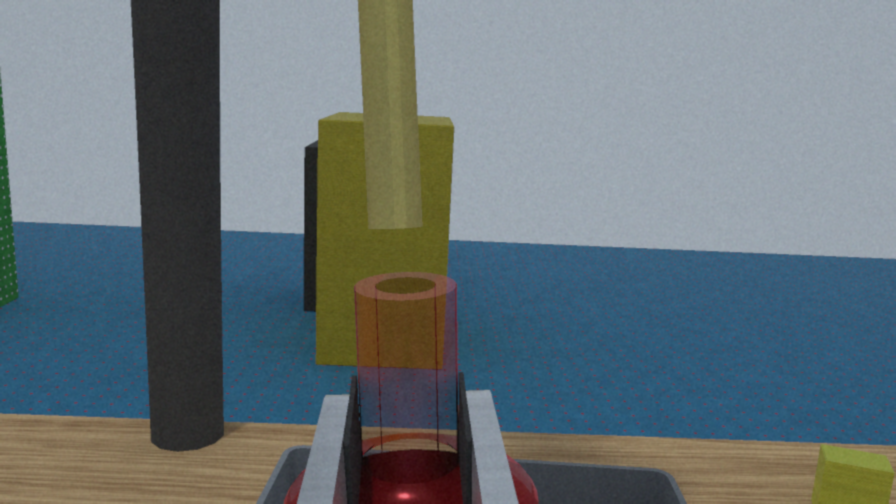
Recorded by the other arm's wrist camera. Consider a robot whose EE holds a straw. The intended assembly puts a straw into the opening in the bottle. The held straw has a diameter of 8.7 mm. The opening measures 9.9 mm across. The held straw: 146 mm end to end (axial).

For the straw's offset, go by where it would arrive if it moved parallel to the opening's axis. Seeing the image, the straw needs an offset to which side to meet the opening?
The right

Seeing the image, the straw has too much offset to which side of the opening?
The left

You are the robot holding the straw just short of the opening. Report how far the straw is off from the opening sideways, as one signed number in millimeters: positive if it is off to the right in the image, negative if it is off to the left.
-1.3 mm

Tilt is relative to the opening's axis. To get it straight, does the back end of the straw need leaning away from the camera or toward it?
Toward the camera

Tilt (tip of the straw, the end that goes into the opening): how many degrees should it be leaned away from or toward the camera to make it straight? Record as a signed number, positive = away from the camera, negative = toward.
9°
